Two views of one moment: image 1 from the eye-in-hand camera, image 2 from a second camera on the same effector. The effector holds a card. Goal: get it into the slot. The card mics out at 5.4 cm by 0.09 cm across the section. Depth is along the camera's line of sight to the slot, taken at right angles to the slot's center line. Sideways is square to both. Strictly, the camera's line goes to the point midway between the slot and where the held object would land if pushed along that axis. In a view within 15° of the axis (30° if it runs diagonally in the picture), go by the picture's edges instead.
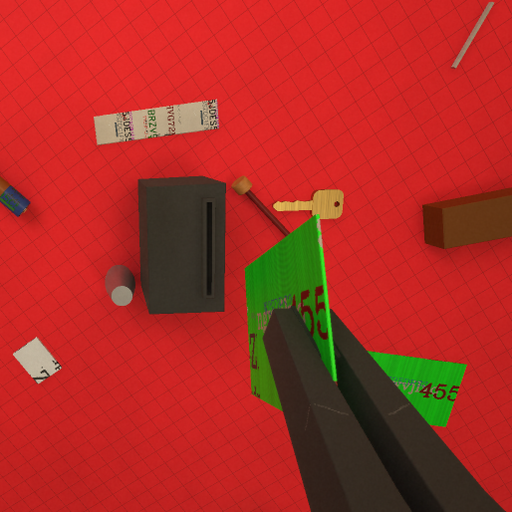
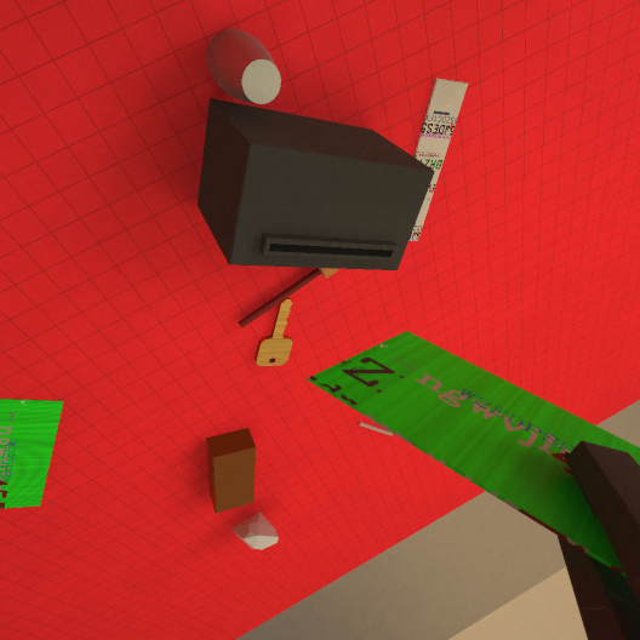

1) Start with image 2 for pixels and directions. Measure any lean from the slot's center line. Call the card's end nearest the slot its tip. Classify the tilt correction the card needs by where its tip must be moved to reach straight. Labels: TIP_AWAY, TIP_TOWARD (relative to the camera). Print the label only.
TIP_AWAY

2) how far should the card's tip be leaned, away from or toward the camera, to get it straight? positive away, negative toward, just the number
+17°

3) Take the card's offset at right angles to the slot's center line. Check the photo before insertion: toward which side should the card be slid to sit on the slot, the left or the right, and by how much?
The right, 13.9 mm

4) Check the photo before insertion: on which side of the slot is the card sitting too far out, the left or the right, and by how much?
The left, 13.9 mm

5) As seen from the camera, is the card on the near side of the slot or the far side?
near

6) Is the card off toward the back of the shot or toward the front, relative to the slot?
Toward the front

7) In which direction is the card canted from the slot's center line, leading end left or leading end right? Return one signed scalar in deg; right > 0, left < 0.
-22

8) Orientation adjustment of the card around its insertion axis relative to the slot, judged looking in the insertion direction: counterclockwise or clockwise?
counterclockwise

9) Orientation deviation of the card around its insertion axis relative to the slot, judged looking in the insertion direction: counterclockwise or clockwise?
clockwise
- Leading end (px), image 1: [248, 328]
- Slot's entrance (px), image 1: [209, 249]
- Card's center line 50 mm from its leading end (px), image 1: [283, 325]
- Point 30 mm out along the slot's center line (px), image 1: [224, 264]
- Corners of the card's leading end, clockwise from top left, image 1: [244, 271], [246, 271], [253, 390], [251, 390]
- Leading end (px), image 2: [363, 351]
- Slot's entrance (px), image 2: [334, 250]
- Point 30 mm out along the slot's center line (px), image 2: [368, 290]
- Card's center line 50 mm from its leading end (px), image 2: [522, 439]
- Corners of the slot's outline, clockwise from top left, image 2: [270, 243], [393, 250], [390, 257], [268, 251]
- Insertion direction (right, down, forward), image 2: [-0.40, -0.61, 0.68]
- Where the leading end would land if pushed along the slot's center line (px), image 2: [289, 250]
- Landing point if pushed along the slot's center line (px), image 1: [210, 281]

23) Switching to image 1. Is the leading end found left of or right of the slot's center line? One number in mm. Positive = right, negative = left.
2.1

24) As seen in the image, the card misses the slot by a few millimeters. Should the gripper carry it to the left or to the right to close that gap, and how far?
To the left, 2.1 mm
